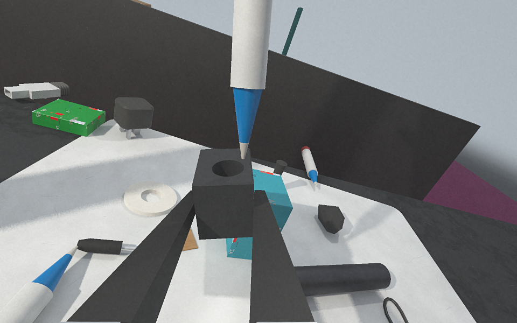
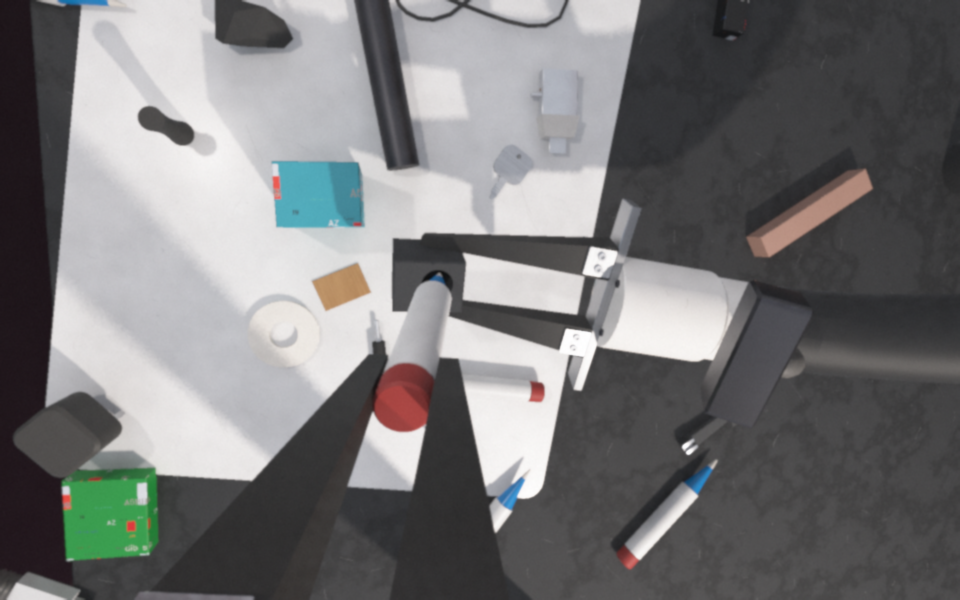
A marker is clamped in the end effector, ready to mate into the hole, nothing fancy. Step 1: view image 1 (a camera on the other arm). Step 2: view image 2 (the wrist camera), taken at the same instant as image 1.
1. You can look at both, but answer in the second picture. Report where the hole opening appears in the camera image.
(437,284)
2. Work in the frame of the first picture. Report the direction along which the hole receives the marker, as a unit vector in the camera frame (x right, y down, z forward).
[-0.01, 0.87, 0.50]
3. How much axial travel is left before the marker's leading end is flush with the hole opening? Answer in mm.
5.8 mm
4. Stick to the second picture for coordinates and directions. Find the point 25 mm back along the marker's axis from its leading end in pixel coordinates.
(435,289)
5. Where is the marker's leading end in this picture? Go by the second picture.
(439,274)
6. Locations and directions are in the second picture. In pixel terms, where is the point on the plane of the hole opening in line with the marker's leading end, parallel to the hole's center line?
(438,270)
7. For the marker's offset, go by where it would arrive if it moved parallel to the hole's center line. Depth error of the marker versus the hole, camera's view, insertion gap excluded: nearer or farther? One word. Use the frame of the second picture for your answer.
nearer
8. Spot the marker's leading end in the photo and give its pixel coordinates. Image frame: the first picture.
(243,158)
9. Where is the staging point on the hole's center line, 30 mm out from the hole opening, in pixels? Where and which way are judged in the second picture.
(442,308)
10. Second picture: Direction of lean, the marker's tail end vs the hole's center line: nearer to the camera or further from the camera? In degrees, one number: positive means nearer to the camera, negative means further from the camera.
8
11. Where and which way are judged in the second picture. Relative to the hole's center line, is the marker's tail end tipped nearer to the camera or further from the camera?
Nearer
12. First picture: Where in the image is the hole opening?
(228,167)
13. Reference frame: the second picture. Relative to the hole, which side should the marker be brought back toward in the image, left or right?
Left
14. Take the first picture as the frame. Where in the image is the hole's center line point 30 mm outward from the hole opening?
(225,117)
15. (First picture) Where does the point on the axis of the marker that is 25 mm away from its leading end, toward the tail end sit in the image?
(246,113)
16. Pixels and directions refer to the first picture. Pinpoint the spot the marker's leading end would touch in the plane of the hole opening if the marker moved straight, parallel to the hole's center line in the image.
(243,167)
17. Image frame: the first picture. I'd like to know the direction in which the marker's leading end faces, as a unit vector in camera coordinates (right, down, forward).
[-0.08, 0.94, 0.32]
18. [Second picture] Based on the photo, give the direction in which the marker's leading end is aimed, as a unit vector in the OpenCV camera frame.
[0.01, -0.35, 0.94]
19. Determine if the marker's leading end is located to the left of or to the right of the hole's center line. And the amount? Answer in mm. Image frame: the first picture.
8.6 mm right
